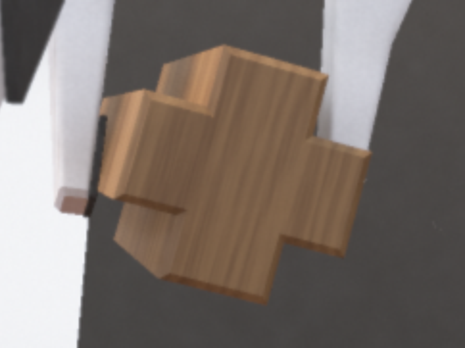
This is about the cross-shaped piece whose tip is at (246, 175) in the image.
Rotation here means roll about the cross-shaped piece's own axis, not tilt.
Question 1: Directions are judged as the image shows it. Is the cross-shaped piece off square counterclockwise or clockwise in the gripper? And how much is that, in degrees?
Clockwise, 7 degrees
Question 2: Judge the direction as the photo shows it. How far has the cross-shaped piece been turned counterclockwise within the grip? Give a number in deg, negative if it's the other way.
-7
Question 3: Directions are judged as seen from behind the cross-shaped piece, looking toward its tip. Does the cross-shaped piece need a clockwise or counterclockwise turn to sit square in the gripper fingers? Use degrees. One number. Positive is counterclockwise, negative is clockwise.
-7
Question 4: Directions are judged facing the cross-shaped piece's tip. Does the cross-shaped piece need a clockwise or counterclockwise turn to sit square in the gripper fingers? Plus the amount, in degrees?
Counterclockwise, 7 degrees
